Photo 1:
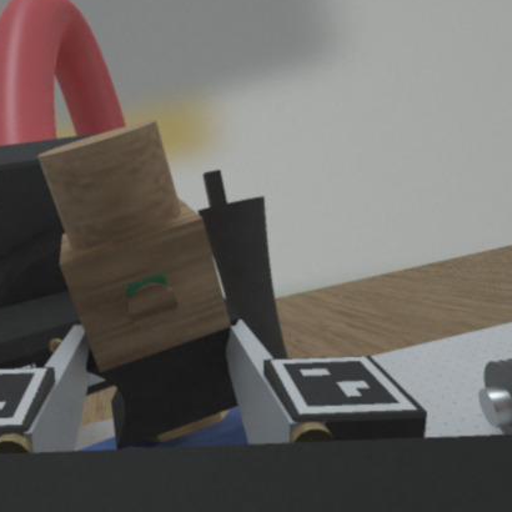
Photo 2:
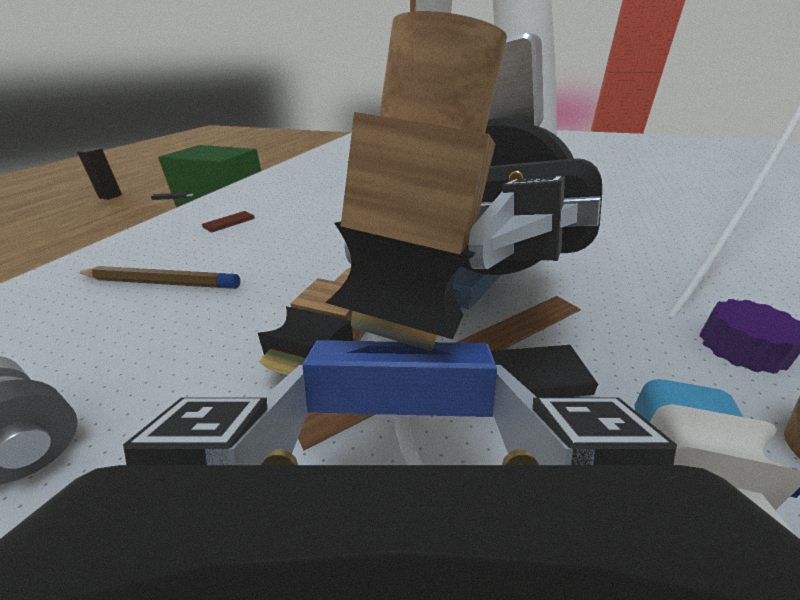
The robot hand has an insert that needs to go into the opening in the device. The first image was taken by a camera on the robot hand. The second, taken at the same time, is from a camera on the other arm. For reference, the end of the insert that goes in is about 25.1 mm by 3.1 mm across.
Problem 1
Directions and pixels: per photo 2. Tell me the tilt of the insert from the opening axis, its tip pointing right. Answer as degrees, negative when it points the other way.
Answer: -10

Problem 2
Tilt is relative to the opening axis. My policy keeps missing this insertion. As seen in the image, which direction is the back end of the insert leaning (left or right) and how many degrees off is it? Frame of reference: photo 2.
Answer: Right, 10 degrees

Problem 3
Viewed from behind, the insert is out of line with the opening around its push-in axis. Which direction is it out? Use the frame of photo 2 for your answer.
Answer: Clockwise

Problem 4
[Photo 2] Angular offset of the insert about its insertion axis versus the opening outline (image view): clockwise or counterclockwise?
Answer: clockwise

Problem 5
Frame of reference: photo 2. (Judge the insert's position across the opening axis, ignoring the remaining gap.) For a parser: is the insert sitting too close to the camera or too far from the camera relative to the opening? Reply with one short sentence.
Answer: It is too far from the camera.

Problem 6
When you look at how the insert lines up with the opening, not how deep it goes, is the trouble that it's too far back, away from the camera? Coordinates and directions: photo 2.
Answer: Yes
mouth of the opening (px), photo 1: (176, 430)
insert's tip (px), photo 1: (190, 427)
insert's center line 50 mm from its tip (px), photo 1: (133, 249)
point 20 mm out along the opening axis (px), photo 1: (168, 361)
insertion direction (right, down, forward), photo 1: [0.11, 0.97, 0.23]
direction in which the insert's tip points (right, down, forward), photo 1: [0.27, 0.92, 0.30]
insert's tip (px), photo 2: (392, 337)
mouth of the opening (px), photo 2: (399, 349)
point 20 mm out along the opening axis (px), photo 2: (399, 281)
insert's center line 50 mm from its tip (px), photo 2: (426, 153)
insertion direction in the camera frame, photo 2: [0.01, 0.94, 0.34]
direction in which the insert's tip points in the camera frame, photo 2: [-0.17, 0.92, 0.34]
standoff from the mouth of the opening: 2.1 mm
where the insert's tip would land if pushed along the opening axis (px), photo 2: (392, 343)
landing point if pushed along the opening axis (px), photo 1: (191, 435)
